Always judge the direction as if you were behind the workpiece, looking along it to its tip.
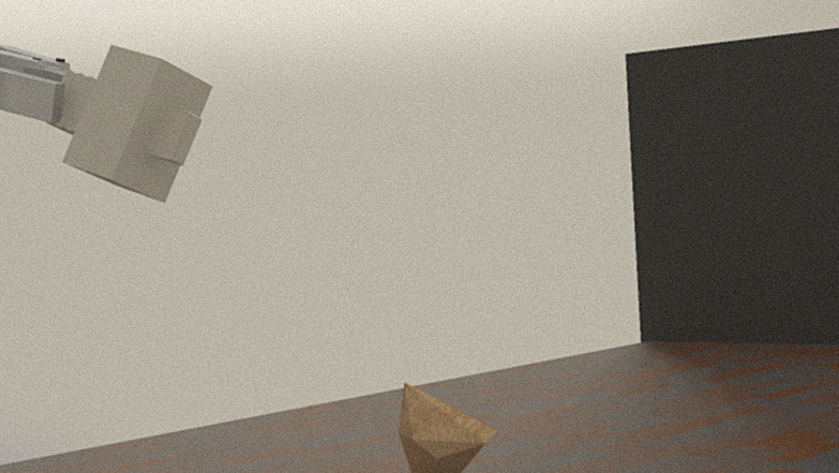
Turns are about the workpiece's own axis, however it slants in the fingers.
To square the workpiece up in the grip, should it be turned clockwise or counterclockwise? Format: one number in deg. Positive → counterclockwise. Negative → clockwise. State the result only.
-20

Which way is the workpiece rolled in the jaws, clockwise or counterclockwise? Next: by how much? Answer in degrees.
Counterclockwise, 20°
